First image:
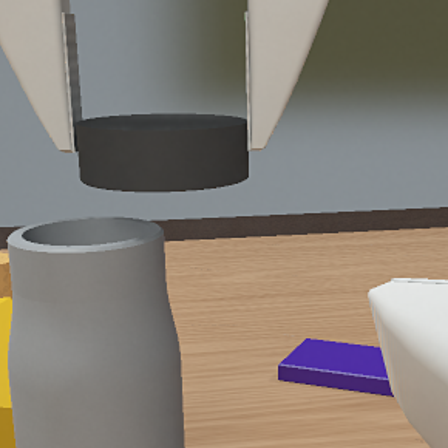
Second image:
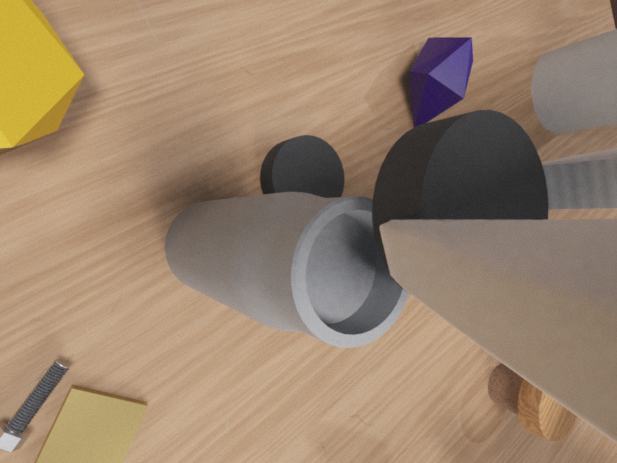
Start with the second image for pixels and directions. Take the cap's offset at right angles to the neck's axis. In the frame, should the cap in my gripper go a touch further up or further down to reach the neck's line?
down

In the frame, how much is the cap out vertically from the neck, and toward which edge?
14.2 mm, toward the top edge

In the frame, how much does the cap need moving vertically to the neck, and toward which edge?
14.2 mm, toward the bottom edge

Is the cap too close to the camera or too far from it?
Too far

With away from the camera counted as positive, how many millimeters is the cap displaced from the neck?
12.3 mm

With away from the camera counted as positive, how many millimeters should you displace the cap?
-12.3 mm
